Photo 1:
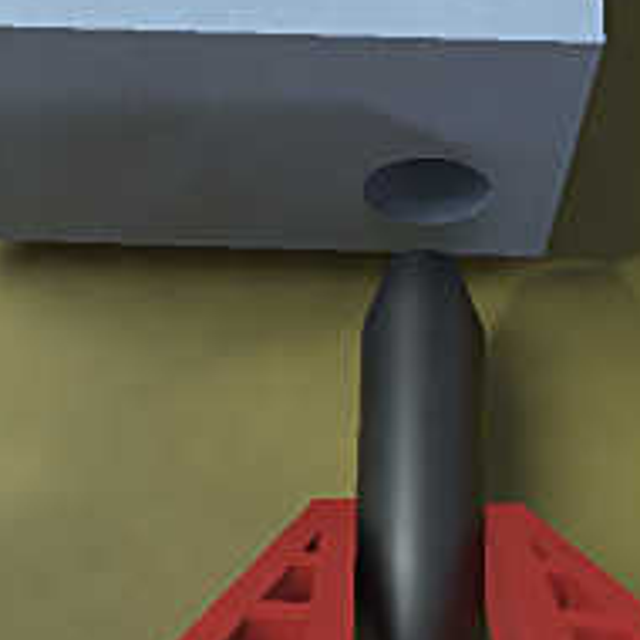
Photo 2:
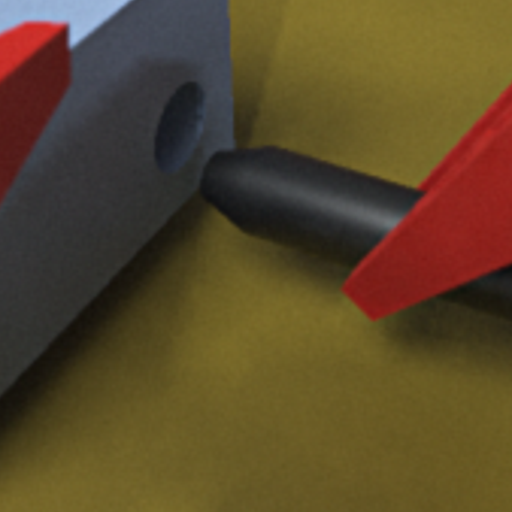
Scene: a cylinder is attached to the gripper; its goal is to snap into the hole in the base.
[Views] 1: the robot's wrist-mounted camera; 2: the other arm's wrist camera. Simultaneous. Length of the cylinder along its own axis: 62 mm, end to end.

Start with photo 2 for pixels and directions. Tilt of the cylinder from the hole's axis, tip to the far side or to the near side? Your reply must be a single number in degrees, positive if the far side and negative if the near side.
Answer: 0

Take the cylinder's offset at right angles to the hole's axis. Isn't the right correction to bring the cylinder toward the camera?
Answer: Yes

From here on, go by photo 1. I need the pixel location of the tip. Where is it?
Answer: [423, 264]

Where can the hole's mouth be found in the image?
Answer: [426, 192]

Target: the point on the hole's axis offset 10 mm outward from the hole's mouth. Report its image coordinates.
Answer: [425, 277]

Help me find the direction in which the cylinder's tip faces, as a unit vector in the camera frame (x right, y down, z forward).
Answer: [0.04, -0.93, 0.37]

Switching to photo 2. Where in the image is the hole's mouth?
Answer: [180, 127]

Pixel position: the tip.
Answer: [213, 174]

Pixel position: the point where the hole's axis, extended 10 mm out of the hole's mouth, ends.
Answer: [242, 146]

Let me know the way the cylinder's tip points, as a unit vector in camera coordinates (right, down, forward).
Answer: [-0.92, -0.22, 0.33]

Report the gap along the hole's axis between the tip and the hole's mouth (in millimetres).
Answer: 5.0

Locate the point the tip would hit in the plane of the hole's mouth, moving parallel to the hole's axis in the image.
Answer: [183, 165]

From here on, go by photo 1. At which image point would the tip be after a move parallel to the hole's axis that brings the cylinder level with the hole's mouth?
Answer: [424, 224]

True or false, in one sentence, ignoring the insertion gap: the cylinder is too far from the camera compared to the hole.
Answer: True, it is too far from the camera.

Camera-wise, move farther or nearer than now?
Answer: Nearer
